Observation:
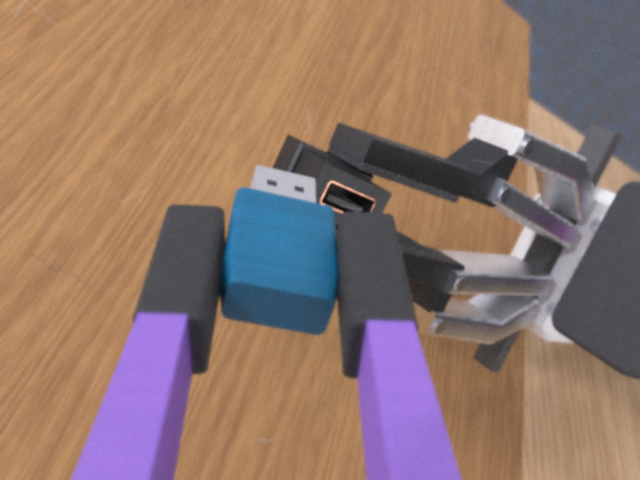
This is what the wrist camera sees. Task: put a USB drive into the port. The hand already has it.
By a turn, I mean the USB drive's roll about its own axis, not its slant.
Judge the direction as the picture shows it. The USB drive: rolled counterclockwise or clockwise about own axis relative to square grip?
Clockwise

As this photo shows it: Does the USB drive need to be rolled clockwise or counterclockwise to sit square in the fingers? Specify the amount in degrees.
Counterclockwise, 12 degrees

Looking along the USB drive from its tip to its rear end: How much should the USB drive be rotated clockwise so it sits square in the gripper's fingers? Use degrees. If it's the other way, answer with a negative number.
12
